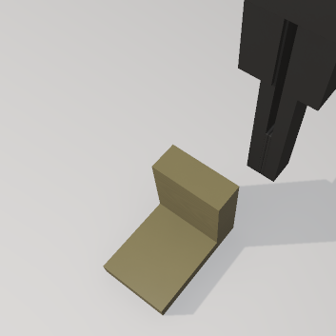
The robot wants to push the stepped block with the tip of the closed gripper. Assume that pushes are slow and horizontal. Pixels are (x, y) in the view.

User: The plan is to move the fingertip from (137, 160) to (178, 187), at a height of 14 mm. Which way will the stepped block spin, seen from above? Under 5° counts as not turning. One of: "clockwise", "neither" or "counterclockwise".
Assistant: clockwise
